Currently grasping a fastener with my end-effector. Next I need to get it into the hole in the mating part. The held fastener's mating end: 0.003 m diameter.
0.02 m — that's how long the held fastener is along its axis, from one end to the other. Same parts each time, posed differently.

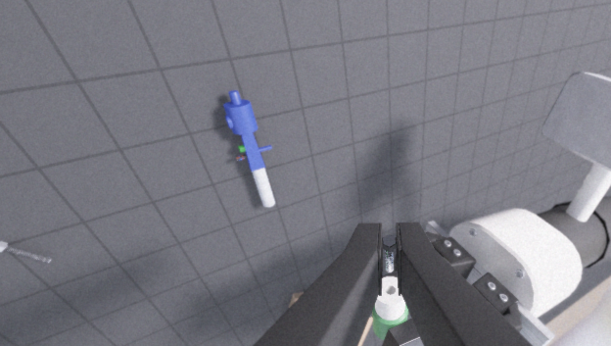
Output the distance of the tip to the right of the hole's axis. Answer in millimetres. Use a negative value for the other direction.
-1
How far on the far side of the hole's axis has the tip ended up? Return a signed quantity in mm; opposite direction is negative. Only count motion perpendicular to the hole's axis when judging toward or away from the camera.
1

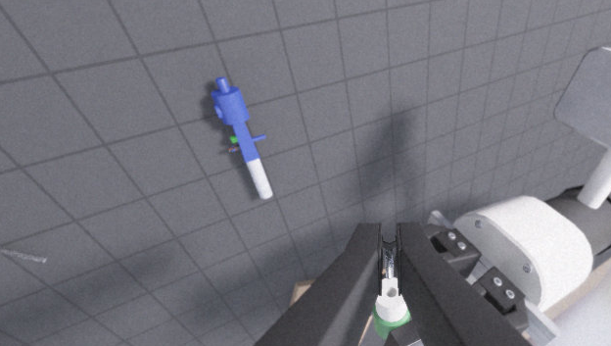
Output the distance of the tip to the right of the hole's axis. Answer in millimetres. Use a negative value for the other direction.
-1
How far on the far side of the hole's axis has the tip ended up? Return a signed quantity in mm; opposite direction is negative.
2

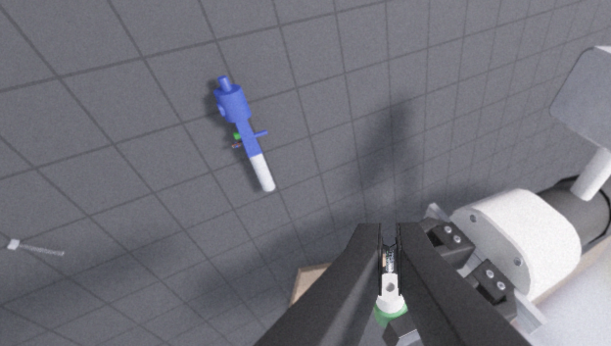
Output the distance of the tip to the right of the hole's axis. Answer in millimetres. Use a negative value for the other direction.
0
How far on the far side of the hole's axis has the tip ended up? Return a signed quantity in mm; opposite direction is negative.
0

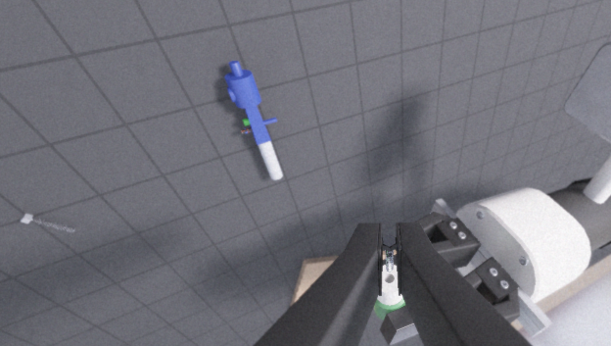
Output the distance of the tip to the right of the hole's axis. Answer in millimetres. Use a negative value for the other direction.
0
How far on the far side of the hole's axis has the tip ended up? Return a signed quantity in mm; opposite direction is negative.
-2

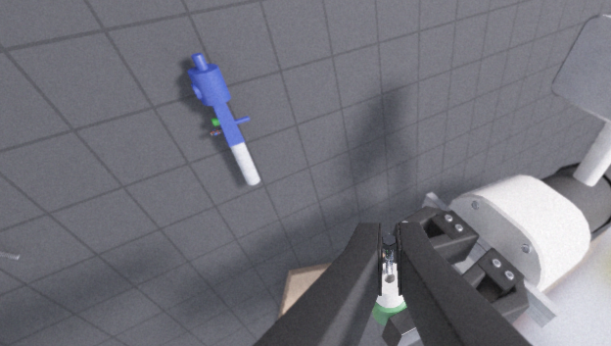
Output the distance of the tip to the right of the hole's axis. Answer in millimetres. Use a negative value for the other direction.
0
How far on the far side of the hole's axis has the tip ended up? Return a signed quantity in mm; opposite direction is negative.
2

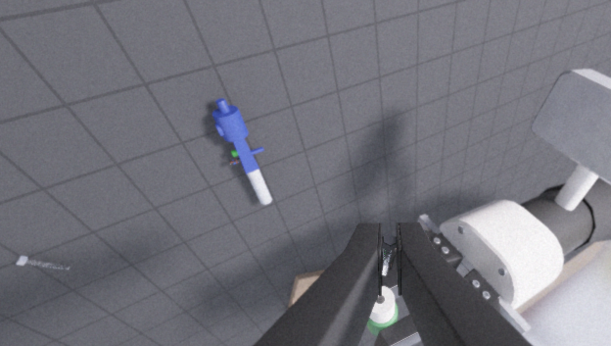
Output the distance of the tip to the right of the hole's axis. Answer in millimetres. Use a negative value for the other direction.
2
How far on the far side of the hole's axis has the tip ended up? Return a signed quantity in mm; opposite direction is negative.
-1

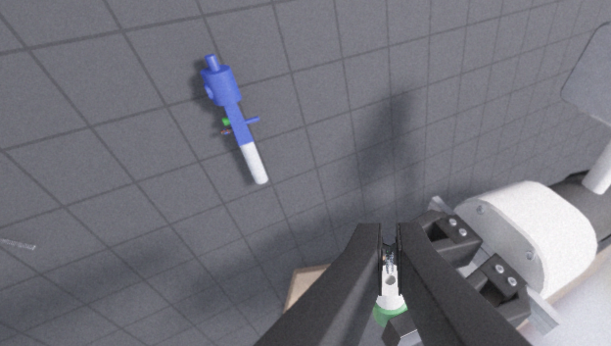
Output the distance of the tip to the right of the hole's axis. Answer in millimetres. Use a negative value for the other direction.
0
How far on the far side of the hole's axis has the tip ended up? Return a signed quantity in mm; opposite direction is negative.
2

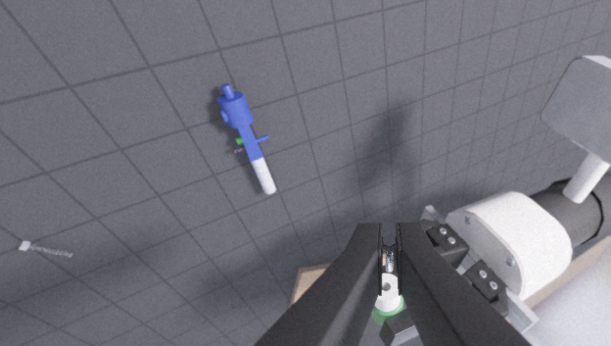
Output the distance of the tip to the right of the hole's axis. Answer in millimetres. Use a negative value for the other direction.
2
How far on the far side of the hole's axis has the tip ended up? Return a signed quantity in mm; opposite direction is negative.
-3
